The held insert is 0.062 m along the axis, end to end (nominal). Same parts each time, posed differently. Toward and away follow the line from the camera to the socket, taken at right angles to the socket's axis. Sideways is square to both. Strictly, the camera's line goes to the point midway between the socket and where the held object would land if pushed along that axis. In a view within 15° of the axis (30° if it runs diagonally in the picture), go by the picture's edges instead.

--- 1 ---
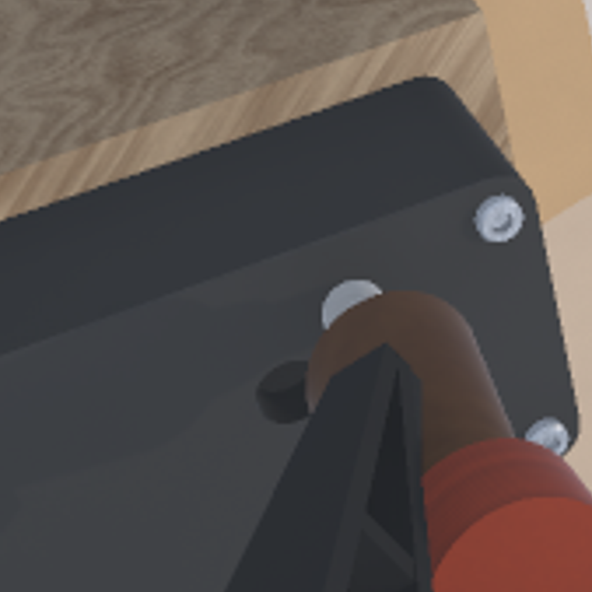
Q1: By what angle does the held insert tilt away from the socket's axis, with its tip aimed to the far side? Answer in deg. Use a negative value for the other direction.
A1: 10
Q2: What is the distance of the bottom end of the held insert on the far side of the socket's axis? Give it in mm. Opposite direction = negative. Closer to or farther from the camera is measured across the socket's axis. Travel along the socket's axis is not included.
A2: -8
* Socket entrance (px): [291, 392]
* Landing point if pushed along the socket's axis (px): [350, 304]
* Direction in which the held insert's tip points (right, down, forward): [-0.27, -0.18, 0.94]

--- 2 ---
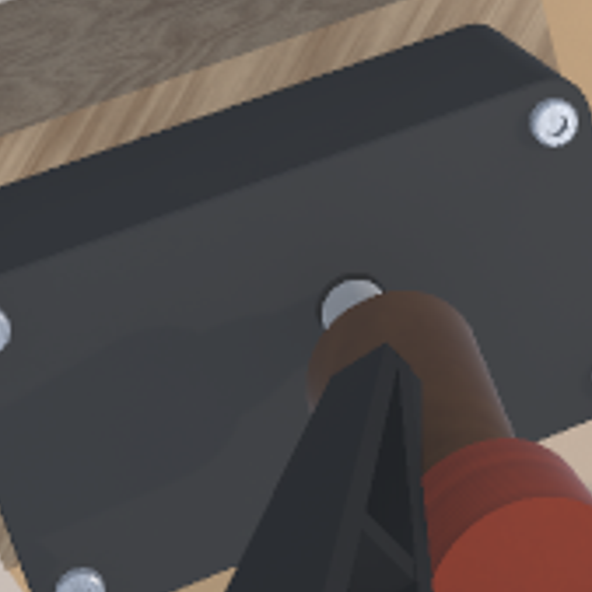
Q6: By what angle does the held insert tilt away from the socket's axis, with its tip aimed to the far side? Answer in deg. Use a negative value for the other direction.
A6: 0
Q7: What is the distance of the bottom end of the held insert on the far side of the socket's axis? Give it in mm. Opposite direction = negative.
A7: 0
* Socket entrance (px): [352, 308]
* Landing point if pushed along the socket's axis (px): [352, 308]
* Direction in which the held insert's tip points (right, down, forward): [-0.27, -0.18, 0.94]

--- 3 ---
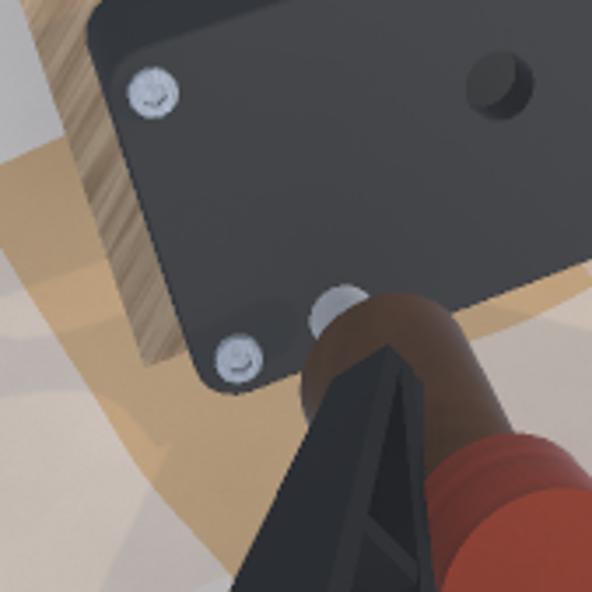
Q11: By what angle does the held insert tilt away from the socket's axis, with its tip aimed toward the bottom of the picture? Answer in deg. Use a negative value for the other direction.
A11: 1
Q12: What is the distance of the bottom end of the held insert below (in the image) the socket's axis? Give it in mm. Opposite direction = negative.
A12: 26
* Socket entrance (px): [499, 86]
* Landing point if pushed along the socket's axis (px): [329, 296]
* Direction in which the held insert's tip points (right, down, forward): [-0.32, -0.16, 0.93]

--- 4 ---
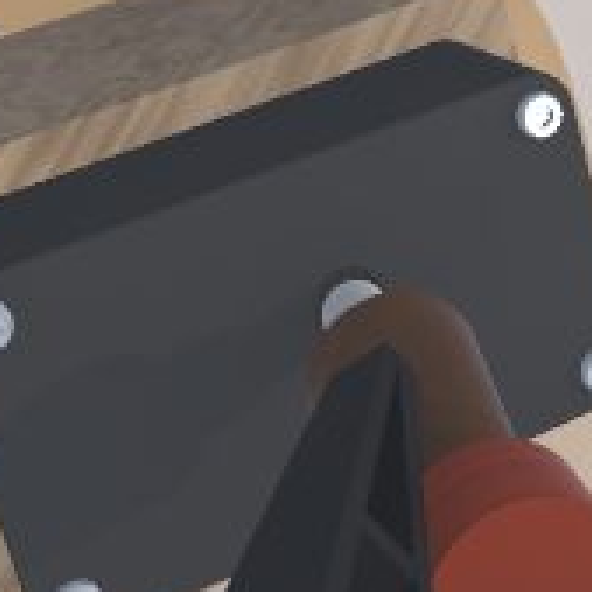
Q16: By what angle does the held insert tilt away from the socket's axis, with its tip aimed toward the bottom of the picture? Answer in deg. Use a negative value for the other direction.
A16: -5
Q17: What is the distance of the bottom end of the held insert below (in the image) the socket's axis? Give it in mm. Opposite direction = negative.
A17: 0
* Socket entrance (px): [349, 302]
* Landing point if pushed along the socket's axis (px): [347, 304]
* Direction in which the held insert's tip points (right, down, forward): [-0.27, -0.18, 0.94]

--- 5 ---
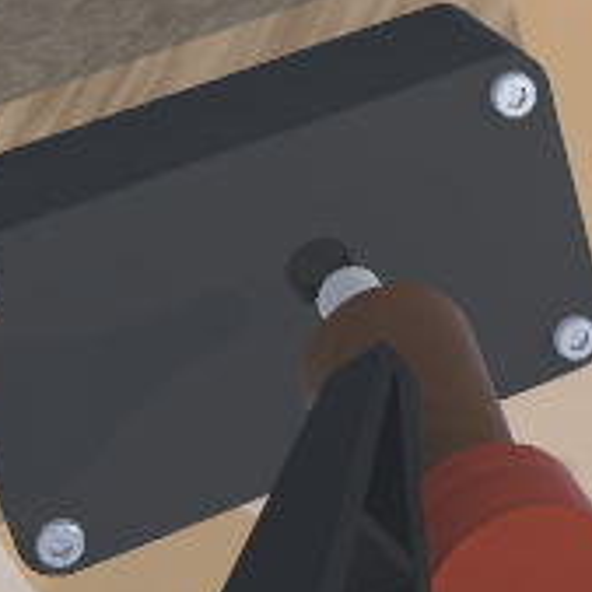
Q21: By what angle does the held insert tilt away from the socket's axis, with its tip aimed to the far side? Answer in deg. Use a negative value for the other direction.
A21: -2
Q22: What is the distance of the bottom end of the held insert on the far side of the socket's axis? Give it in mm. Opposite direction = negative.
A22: 0
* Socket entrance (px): [320, 271]
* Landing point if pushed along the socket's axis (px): [328, 262]
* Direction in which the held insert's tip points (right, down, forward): [-0.28, -0.22, 0.93]
